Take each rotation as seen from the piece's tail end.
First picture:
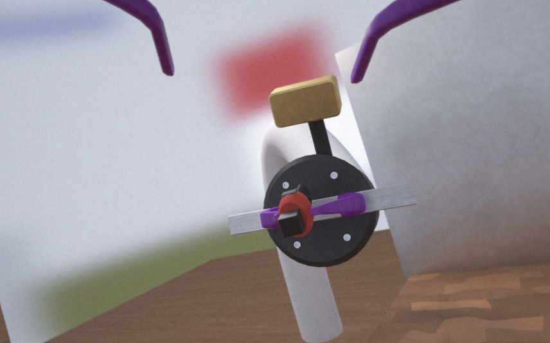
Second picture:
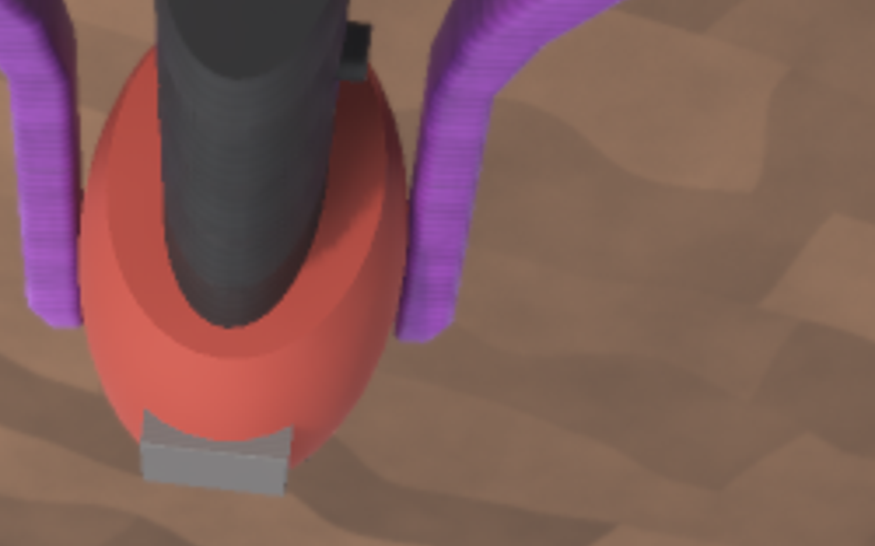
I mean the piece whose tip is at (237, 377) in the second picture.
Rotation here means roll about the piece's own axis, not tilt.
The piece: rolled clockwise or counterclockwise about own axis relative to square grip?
Clockwise
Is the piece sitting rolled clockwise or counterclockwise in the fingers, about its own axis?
Clockwise
